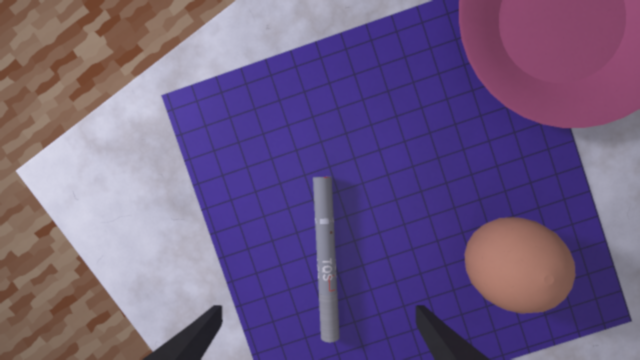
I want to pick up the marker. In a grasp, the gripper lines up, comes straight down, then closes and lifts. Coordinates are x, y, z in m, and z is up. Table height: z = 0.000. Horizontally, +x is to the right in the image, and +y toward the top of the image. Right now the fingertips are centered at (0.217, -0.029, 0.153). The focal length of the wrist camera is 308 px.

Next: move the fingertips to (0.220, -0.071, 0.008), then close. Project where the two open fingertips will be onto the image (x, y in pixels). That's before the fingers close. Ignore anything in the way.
(281, 284) and (368, 284)

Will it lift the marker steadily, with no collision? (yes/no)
yes

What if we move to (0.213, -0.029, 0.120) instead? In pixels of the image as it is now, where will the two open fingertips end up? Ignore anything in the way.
(234, 285) and (386, 284)

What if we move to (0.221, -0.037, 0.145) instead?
(236, 323) and (417, 323)
